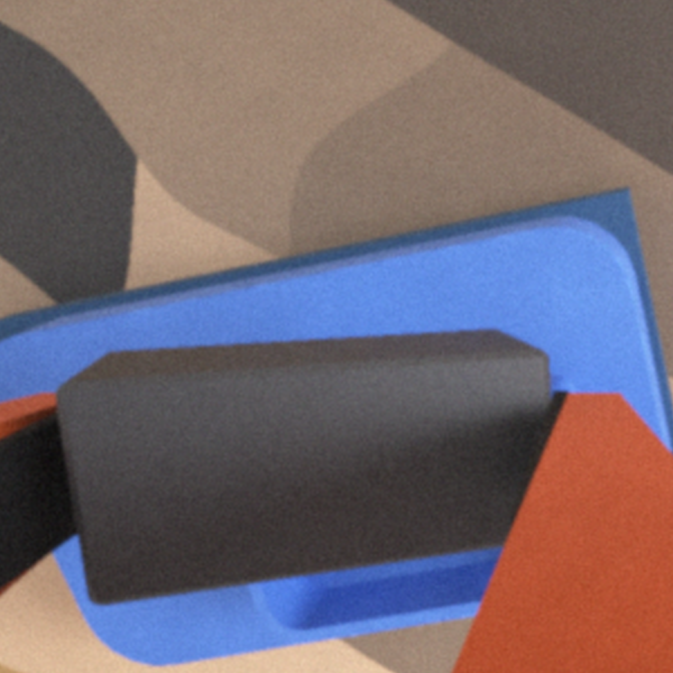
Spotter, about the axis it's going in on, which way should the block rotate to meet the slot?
Counterclockwise
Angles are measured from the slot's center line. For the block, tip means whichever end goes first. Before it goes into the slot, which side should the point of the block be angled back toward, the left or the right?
It should be angled back toward the right.
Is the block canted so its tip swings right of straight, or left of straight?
Left
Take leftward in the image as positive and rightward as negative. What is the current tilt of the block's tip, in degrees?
22.7°
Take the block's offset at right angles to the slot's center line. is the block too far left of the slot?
yes
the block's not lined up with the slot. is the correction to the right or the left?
to the right
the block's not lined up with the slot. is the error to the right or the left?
to the left
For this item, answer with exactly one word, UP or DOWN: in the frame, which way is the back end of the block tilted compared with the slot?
UP
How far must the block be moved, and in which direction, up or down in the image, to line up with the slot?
25.5 mm down
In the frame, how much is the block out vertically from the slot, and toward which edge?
25.5 mm, toward the top edge
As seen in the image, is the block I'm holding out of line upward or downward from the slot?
upward
